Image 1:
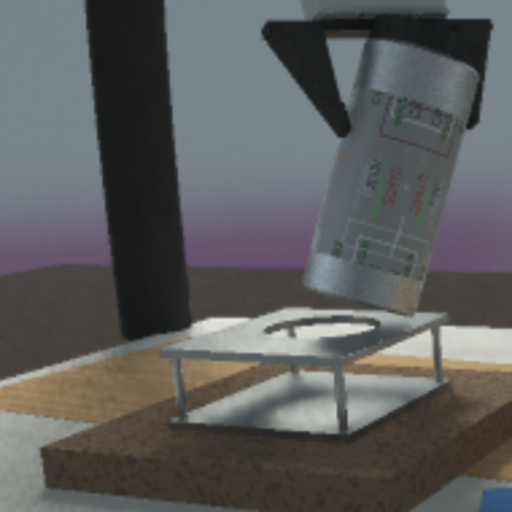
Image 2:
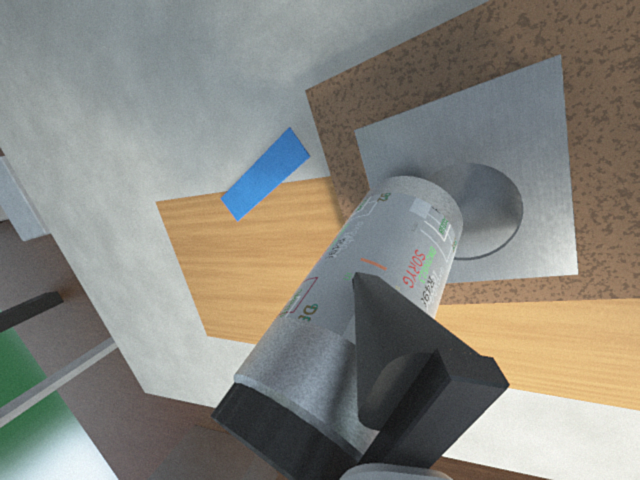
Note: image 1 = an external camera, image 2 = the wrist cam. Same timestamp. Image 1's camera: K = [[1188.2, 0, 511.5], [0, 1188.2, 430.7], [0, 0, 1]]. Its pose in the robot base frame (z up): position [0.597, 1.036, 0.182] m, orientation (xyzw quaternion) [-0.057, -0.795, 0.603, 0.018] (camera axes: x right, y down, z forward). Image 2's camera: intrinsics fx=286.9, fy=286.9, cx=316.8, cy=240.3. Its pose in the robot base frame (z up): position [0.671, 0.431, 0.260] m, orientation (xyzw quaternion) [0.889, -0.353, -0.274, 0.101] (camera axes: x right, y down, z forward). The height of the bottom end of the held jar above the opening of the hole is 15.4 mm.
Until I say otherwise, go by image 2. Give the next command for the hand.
Swing the held jar's tail end 6° right and 20° closer to the camera, pivoting on its leading end. Shift the held jar 30 mm right and 3 mm closer to the camera. Then slide it straight in.
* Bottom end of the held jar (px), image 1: (357, 302)
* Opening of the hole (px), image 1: (322, 326)
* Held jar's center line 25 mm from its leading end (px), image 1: (370, 257)
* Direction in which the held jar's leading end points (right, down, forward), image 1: [-0.27, 0.96, 0.10]
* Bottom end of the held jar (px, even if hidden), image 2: (409, 218)
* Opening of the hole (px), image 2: (461, 214)
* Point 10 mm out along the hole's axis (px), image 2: (461, 219)
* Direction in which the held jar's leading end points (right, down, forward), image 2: [0.50, -0.63, 0.60]
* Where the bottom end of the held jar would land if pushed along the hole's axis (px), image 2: (412, 211)
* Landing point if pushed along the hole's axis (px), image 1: (360, 331)
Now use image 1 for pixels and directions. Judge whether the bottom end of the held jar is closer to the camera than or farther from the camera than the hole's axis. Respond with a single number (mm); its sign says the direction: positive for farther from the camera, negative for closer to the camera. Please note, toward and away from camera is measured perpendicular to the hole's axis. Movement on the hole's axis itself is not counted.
-22
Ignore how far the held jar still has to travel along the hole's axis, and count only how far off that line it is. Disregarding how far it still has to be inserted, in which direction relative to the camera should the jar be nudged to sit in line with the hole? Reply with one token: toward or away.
away
